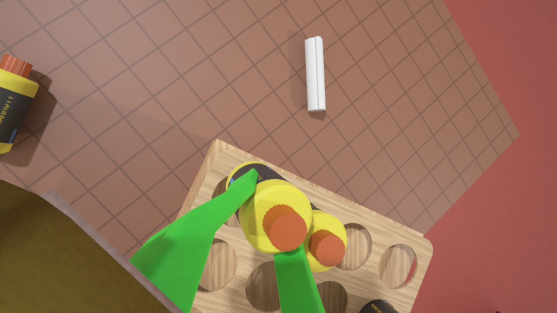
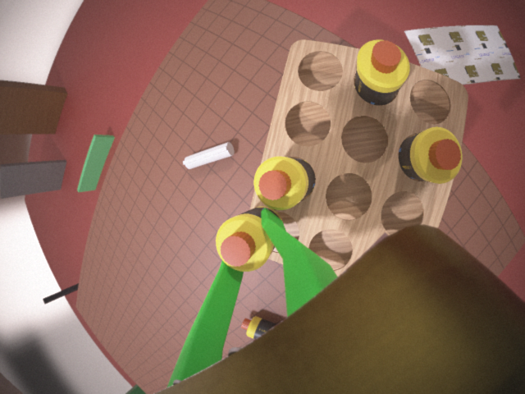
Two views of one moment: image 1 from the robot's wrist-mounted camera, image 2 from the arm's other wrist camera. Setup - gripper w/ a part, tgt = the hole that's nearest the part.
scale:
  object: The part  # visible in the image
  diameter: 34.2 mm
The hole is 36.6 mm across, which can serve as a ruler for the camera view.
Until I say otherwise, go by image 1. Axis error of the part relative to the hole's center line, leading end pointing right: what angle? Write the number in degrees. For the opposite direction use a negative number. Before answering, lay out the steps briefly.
Leading end at (251, 185)
50 mm back along its center line: (273, 213)
If it were straight, that would be at (268, 198)
The difference has a component of 4.8 px right
At about 1.96 px/mm, that's 4.8 / 1.96 = 2.4 mm
Its back end leans asin(2.4 / 50) = 3° that way, so its leading end points left
Answer: -3

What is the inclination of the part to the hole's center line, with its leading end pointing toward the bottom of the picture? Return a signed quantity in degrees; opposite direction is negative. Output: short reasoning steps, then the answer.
Leading end at (251, 185)
50 mm back along its center line: (273, 213)
If it were straight, that would be at (268, 198)
The difference has a component of 14.9 px toward the bottom of the picture
At about 2.0 px/mm, that's 14.9 / 2.0 = 7.4 mm
Its back end leans asin(7.4 / 50) = 9° that way, so its leading end points toward the top of the picture
Answer: -9

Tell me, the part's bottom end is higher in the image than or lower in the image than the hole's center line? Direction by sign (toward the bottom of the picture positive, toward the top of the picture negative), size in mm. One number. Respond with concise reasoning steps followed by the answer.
Leading end at (251, 185), hole at (239, 200)
Gap along the axis ≈ 4.4 mm
Pushed straight in, it lands at (250, 184)
Its miss has a component of 15.3 px toward the top of the picture
Scale that way ≈ 1.48 px/mm
Offset = 15.3 / 1.48 = 10.3 mm
Answer: -10.3
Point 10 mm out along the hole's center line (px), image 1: (241, 203)
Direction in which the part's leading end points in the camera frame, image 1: [-0.30, -0.18, 0.94]
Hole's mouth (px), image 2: (278, 232)
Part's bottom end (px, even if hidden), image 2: (263, 226)
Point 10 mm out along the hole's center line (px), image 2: (274, 236)
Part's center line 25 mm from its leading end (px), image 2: (256, 232)
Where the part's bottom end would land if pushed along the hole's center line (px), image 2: (265, 225)

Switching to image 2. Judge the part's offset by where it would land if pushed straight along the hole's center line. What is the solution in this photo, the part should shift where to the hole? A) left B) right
B

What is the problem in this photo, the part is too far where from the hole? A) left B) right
A
